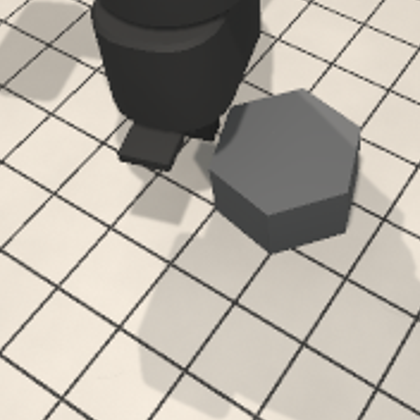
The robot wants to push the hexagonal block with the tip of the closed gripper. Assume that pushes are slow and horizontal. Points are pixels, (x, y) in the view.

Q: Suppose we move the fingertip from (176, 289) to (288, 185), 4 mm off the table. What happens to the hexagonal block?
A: It slides along with almost no turn.
